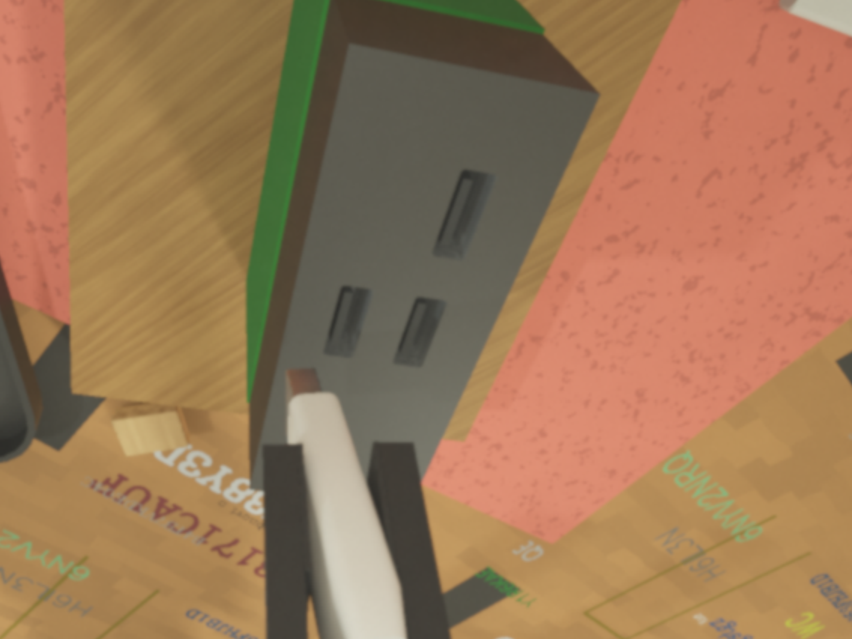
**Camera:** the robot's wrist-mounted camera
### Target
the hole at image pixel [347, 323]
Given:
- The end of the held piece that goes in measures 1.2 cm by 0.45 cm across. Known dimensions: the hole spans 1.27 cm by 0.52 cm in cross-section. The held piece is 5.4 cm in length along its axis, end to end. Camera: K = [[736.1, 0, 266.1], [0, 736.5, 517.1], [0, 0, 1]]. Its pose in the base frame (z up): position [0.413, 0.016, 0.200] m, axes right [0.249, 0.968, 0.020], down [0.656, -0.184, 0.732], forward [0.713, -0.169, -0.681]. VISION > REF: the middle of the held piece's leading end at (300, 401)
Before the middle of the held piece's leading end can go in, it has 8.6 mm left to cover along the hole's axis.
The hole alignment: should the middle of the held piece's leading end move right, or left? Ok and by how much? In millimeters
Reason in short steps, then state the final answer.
Leading end at (300, 401), hole at (347, 323)
Gap along the axis ≈ 8.6 mm
Pushed straight in, it lands at (297, 368)
Its miss has a component of 55.1 px left
Scale that way ≈ 6.2 px/mm
Offset = 55.1 / 6.2 = 8.9 mm
Final answer: right, 8.9 mm
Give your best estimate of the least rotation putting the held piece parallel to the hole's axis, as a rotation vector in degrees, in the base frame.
[6, 4, 0]
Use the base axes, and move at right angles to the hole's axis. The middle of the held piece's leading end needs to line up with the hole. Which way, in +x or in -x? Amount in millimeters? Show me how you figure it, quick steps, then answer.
Move right ≈ 8.9 mm, along [0.09, 1.00, 0.00]
Move away from the camera ≈ -7.3 mm, along [1.00, -0.09, 0.00]
x: 8.9 × 0.09 + -7.3 × 1.0 = -6.5 mm
Final answer: -x, 6.5 mm
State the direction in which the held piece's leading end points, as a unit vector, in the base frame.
[0.07, -0.11, -0.99]
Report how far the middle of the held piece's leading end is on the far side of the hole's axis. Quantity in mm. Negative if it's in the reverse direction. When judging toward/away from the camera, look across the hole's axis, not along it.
7.3
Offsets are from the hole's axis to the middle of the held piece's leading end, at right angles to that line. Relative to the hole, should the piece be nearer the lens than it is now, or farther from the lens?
Nearer
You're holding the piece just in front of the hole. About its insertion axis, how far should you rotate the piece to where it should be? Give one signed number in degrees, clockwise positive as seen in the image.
+10°
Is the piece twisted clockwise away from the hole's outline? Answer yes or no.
No
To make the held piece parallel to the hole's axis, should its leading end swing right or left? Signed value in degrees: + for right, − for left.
6
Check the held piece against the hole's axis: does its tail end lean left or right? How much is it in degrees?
right, 6 degrees
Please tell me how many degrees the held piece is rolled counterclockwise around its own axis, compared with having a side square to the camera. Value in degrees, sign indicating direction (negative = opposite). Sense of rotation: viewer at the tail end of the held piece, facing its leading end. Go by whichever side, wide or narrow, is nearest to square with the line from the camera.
-13
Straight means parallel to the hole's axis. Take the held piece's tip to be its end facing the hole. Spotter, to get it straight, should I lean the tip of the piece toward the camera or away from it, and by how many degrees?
Toward the camera, 4°
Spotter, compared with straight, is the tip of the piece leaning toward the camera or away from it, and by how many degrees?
Away from the camera, 4°
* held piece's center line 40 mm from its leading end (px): (348, 585)
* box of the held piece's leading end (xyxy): [285, 366, 315, 433]
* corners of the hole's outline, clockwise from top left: (341, 284), (374, 289), (352, 358), (322, 354)
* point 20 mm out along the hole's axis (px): (361, 402)
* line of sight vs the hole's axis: 33 degrees
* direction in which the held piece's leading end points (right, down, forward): [-0.11, -0.66, 0.74]
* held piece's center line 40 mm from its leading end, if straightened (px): (316, 606)
